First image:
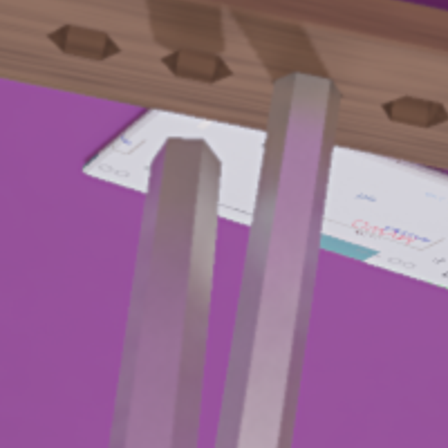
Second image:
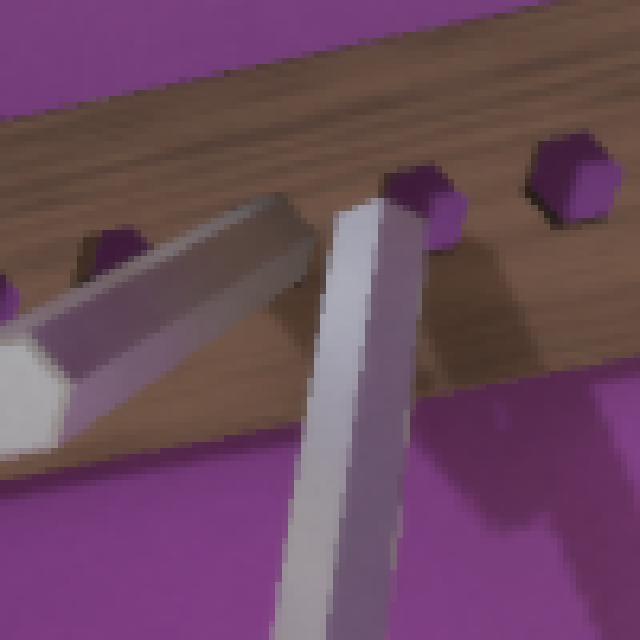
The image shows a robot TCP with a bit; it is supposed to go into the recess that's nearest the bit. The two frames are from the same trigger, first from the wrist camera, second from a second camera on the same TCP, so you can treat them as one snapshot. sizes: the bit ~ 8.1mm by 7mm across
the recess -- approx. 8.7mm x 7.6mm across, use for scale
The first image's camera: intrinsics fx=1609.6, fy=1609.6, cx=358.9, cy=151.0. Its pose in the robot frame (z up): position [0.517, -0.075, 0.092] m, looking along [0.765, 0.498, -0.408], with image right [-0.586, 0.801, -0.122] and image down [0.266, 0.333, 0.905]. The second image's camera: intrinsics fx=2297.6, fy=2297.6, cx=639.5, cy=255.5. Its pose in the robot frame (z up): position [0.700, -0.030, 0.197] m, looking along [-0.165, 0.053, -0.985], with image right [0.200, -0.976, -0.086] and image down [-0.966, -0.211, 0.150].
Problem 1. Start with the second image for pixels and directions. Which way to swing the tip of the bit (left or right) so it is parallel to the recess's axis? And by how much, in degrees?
Right, 5°
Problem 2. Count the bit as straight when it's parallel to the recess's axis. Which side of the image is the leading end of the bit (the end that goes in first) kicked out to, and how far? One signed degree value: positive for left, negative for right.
5°
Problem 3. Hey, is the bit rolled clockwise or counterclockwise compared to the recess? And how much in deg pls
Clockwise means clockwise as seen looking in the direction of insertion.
Counterclockwise, 12°
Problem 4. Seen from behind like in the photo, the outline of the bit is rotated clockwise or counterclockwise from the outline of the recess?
counterclockwise
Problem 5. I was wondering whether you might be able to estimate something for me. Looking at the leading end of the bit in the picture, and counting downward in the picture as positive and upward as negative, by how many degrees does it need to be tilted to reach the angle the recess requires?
+29°
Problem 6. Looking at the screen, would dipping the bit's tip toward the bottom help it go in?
Yes
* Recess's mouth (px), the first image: (197, 66)
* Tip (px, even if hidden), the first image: (186, 159)
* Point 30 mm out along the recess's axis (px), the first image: (151, 311)
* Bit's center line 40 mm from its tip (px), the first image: (155, 422)
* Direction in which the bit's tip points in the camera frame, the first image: [-0.01, -0.61, 0.79]
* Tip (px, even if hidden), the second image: (382, 234)
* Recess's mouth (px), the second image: (418, 212)
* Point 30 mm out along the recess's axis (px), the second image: (341, 269)
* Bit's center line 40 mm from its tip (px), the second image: (335, 607)
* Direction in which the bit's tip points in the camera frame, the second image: [-0.01, -0.61, 0.79]
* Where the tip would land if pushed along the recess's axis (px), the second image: (410, 214)
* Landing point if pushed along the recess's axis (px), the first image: (203, 67)
